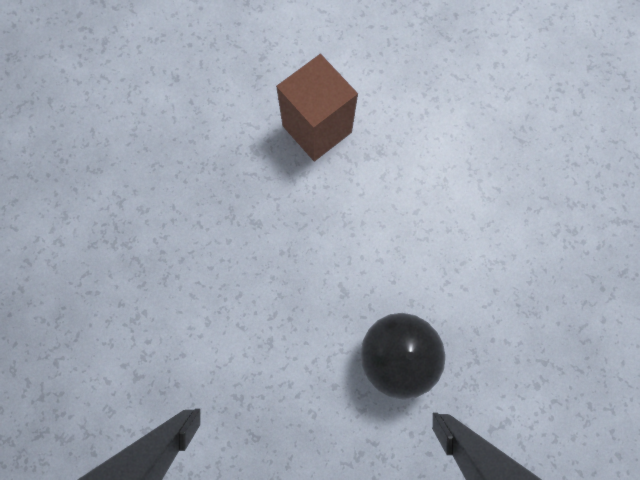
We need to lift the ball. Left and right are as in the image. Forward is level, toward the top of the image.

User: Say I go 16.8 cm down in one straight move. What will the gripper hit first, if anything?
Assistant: The ball
